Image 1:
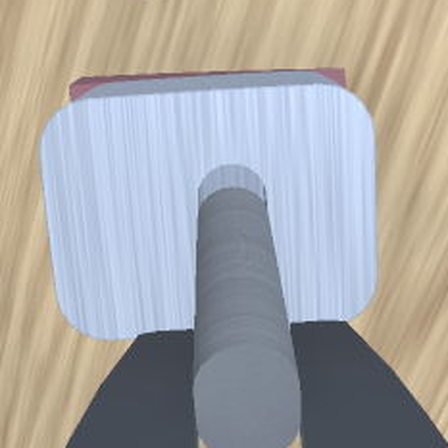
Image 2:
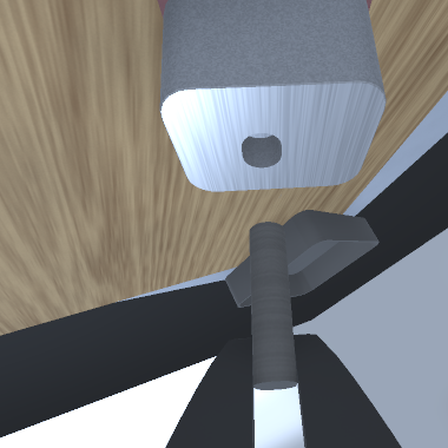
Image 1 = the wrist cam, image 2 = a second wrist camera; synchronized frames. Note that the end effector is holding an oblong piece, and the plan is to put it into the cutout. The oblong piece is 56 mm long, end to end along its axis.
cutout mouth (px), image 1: (232, 208)
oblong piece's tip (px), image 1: (233, 233)
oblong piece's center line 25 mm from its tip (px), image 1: (238, 294)
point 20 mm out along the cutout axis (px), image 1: (234, 231)
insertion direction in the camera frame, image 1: [-0.05, -0.23, 0.97]
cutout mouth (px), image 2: (261, 151)
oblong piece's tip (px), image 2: (267, 235)
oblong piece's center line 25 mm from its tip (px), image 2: (270, 295)
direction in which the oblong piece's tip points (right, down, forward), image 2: [-0.07, -0.91, 0.42]
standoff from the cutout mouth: 35.6 mm
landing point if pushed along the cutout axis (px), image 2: (262, 157)
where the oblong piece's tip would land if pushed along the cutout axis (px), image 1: (231, 192)
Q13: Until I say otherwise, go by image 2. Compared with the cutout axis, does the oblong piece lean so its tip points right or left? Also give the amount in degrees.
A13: 0 degrees
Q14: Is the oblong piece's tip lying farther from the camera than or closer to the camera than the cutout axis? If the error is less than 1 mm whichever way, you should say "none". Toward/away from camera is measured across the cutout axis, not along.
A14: farther
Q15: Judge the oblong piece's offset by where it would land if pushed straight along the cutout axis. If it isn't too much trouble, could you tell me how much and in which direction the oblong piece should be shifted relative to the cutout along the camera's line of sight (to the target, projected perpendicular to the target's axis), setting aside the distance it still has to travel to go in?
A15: 3.8 mm toward the camera
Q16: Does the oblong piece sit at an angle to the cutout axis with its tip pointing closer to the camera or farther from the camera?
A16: farther
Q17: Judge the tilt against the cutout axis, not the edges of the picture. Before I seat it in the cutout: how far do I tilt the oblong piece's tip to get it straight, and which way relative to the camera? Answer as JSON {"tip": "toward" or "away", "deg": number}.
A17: {"tip": "toward", "deg": 8}
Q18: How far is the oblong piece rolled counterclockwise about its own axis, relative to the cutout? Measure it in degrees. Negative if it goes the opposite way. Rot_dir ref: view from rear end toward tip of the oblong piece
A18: 0
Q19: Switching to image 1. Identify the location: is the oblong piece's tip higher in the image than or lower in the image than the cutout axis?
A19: higher
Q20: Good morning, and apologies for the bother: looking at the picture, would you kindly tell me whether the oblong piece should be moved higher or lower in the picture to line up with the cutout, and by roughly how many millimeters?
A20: Lower, by 3.8 mm
